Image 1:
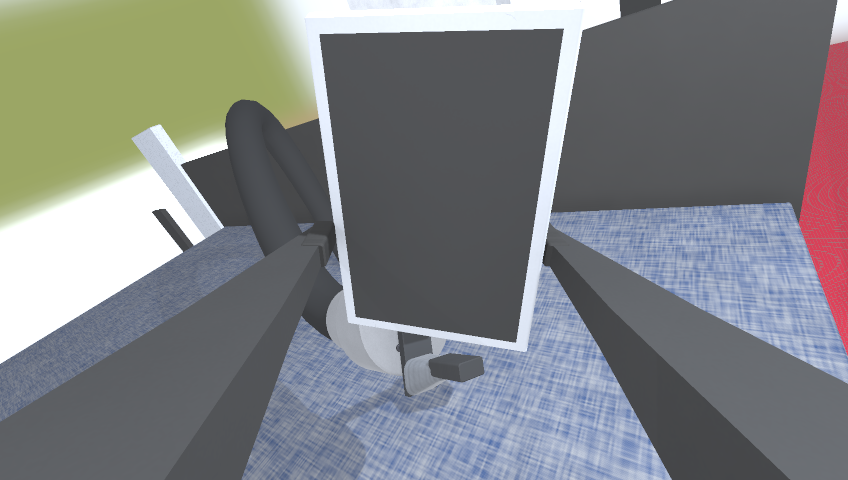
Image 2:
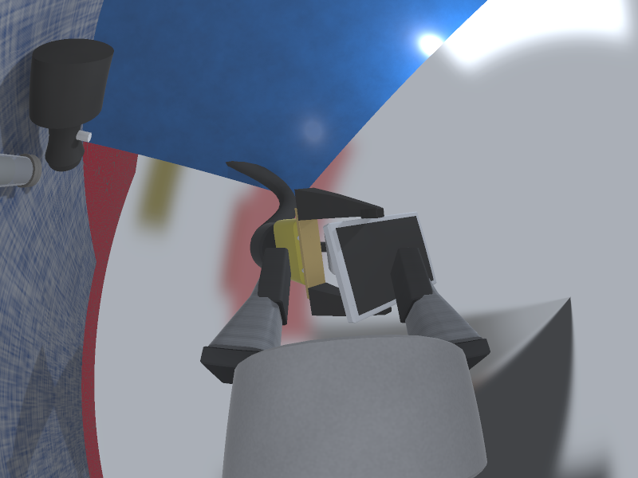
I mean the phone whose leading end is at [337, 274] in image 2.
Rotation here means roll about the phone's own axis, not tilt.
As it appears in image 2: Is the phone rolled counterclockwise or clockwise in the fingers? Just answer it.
Counterclockwise
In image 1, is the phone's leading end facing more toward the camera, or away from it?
Away
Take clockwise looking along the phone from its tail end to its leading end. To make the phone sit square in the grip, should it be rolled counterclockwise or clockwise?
Counterclockwise
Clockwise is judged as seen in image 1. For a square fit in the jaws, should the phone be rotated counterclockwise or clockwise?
Counterclockwise
